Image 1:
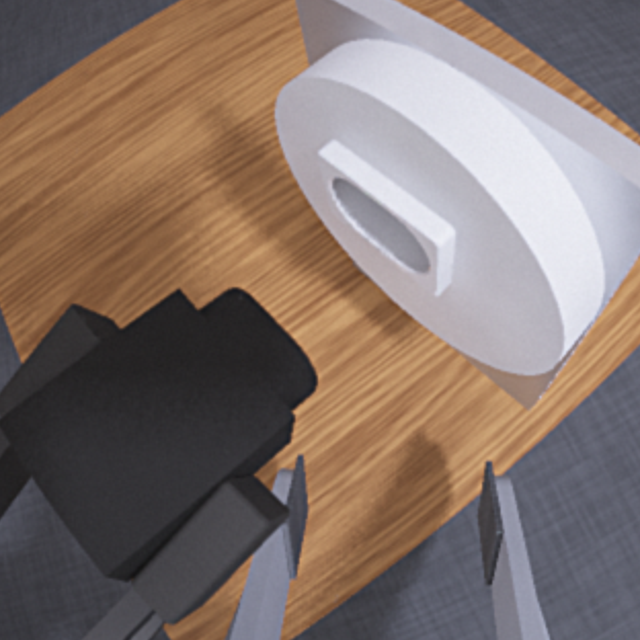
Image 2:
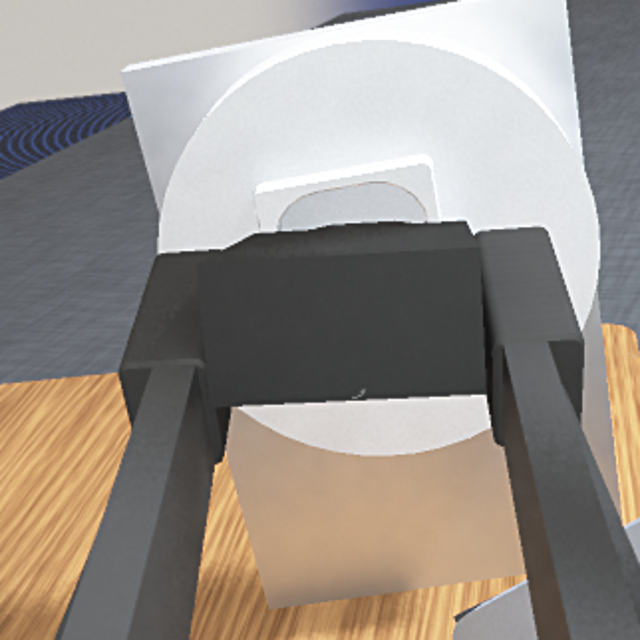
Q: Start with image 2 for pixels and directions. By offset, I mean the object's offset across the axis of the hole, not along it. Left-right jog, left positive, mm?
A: 3 mm

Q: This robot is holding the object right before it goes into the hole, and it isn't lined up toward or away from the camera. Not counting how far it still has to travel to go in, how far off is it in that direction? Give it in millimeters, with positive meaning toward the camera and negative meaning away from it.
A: +6 mm

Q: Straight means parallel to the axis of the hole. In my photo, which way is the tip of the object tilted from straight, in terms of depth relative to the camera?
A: Away from the camera

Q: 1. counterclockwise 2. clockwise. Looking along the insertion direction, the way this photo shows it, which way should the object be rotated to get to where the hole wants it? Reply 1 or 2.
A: 1

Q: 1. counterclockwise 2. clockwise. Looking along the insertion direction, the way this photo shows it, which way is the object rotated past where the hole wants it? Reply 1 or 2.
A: 2

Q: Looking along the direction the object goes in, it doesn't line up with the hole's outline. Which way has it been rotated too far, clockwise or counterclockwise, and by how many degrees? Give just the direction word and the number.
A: clockwise 6

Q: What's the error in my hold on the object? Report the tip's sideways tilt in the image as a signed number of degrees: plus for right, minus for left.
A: 3°
